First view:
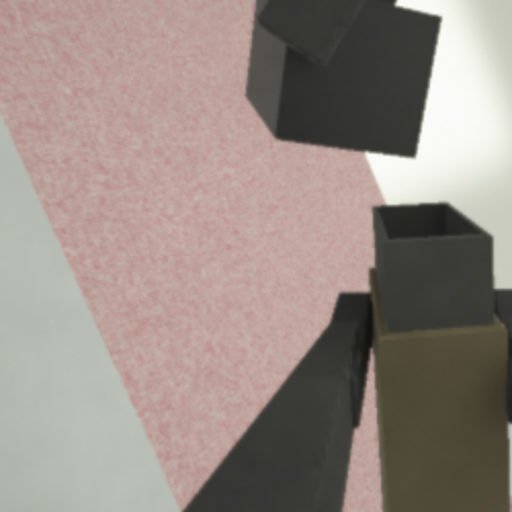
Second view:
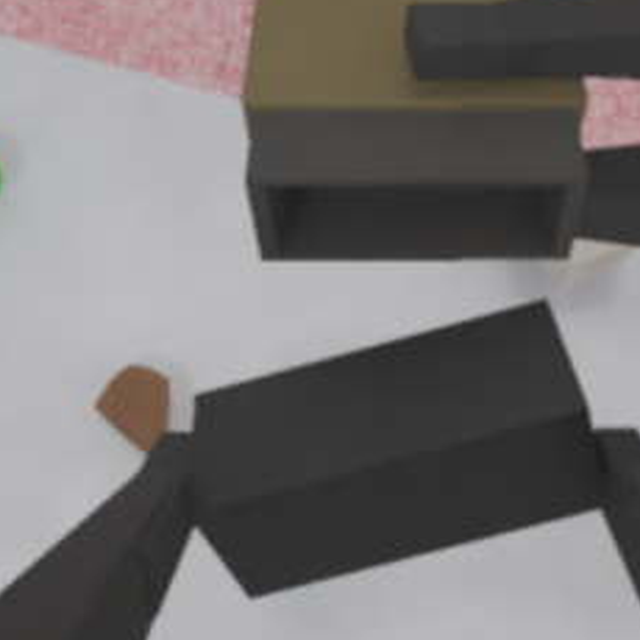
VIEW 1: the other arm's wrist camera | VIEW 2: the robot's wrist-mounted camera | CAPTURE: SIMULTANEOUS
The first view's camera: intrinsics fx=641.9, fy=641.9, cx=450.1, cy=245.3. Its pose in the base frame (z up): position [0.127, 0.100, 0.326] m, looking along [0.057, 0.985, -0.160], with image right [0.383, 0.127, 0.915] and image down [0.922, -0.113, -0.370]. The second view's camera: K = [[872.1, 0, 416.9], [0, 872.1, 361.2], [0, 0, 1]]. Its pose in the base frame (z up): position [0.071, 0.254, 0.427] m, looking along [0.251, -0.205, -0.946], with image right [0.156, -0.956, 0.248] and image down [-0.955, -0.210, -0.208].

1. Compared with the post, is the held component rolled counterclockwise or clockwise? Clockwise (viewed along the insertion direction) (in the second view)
Counterclockwise
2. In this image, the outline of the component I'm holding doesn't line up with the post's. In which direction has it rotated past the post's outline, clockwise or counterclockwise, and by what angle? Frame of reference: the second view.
Counterclockwise, 13°.
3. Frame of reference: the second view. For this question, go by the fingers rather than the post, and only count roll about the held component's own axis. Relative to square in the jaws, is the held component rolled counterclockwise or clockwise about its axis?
Counterclockwise
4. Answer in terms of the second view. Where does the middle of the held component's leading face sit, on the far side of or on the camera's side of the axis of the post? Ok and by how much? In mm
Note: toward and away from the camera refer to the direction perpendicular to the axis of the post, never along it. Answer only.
Far side, 19.8 mm
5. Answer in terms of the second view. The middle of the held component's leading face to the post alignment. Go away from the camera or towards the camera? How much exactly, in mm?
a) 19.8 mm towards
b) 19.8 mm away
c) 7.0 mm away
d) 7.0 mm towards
a
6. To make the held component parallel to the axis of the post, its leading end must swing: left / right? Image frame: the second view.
Right
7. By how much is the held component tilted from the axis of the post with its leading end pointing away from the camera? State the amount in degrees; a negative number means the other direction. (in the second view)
+12
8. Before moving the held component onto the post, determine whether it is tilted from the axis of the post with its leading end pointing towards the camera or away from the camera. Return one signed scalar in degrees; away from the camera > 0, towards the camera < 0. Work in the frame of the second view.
+12
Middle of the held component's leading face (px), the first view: (317, 123)
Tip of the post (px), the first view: (421, 218)
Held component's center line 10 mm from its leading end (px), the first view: (324, 73)
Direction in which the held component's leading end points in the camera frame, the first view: [-0.20, 0.94, 0.26]
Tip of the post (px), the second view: (416, 222)
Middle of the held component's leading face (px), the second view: (387, 395)
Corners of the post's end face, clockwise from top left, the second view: (244, 180), (588, 179), (569, 260), (261, 262)
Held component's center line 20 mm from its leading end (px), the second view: (403, 491)
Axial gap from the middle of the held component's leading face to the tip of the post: 19.7 mm
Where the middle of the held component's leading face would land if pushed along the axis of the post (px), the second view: (387, 300)
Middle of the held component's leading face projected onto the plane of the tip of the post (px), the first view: (324, 220)
